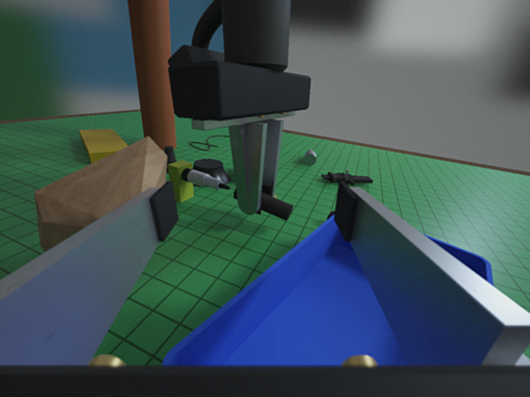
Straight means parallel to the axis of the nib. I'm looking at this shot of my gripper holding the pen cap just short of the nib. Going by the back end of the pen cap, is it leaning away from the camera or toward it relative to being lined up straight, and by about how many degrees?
Away from the camera, 8°
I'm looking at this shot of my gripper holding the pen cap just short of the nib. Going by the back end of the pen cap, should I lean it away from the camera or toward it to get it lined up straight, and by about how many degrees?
Toward the camera, 8°
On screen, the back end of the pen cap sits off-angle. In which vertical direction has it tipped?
Down
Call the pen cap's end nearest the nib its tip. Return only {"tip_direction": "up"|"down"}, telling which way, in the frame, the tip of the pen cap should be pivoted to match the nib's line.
{"tip_direction": "down"}
